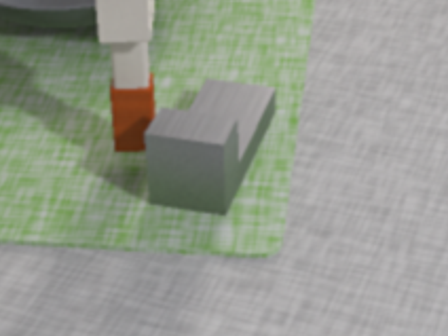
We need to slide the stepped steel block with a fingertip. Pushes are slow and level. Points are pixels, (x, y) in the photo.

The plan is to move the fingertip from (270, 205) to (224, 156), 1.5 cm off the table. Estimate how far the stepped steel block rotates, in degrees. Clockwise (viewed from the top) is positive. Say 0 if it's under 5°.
13
